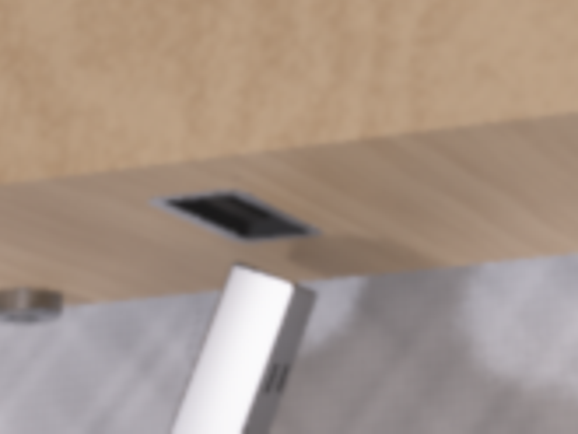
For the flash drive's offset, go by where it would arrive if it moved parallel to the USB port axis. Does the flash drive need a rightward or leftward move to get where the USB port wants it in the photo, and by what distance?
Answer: Leftward, 2.7 mm
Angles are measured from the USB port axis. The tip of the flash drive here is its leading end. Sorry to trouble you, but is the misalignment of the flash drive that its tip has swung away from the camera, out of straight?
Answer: No
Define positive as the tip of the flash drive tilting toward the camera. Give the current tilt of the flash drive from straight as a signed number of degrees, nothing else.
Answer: 11
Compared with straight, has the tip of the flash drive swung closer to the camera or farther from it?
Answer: closer
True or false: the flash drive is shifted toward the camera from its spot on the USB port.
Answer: False
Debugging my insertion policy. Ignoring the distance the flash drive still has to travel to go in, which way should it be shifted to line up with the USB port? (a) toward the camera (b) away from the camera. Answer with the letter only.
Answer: a
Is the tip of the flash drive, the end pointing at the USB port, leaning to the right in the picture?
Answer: Yes
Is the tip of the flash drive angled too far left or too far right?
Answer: Too far right
